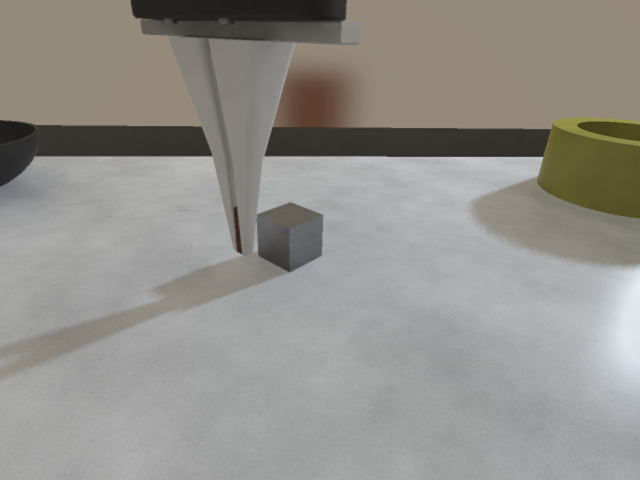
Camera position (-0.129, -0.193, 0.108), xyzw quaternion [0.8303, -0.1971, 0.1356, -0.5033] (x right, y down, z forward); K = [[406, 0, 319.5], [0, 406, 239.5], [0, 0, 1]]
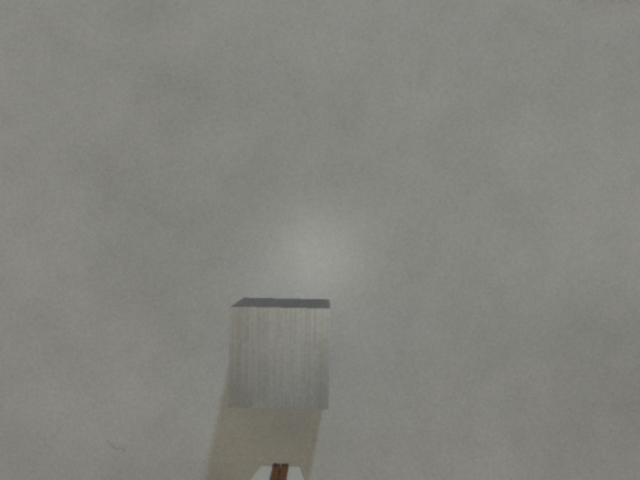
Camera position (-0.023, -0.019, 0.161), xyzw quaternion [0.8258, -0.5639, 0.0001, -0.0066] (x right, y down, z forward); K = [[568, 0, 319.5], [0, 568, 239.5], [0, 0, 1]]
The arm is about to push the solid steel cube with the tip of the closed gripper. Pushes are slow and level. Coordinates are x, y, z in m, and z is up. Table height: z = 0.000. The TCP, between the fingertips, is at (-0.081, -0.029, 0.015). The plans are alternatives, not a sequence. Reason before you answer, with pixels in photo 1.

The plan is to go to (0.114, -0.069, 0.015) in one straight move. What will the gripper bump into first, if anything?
Path of the gripper's tip: (243, 252) to (579, 214)
Height above the table: 0.015 m to 0.015 m
After 0.019 m, a finger hits the solid steel cube at (281, 225).
Answer: The solid steel cube

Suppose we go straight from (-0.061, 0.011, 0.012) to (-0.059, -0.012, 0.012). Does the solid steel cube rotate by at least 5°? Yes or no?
Center of mass: (290, 235)
Path: (255, 218) to (274, 233)
Looking along the push, its line passes 0.006 m right of the center of mass.
Pushing on the right turns it counterclockwise.
Answer: Yes

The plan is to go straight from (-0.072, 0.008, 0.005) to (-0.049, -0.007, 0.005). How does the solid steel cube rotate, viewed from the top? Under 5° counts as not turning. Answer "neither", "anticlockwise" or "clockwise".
Center of mass: (290, 235)
Path: (240, 233) to (286, 237)
Looking along the push, its line passes 0.011 m left of the center of mass.
Pushing on the left turns it clockwise.
Answer: clockwise

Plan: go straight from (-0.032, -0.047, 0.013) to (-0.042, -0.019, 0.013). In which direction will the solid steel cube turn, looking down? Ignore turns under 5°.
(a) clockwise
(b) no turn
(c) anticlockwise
Center of mass: (290, 235)
Path: (352, 250) to (307, 231)
Looking along the push, its line passes 0.009 m right of the center of mass.
Pushing on the right turns it counterclockwise.
Answer: c

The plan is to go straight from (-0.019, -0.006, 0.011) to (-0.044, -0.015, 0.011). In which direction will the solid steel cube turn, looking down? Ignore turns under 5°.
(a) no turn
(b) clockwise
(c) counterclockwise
Center of mass: (290, 235)
Path: (333, 217) to (302, 231)
The line of the push goes through the center of mass.
That leaves almost no lever to turn it.
Answer: a

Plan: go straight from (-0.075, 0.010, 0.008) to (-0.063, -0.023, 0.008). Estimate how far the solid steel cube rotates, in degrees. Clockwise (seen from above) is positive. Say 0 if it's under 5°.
Center of mass: (290, 235)
Path: (232, 229) to (274, 250)
Looking along the push, its line passes 0.012 m right of the center of mass.
Pushing on the right turns it counterclockwise.
Answer: -48

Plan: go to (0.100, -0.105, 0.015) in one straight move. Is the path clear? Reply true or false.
Path of the gripper's tip: (243, 252) to (629, 245)
Height above the table: 0.015 m to 0.015 m
After 0.022 m, a finger hits the solid steel cube at (288, 228).
Answer: false

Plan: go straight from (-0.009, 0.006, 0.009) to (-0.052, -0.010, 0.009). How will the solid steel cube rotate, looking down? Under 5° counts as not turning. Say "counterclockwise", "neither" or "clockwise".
Center of mass: (290, 235)
Path: (337, 211) to (284, 234)
Looking along the push, its line passes 0.008 m right of the center of mass.
Pushing on the right turns it counterclockwise.
Answer: counterclockwise
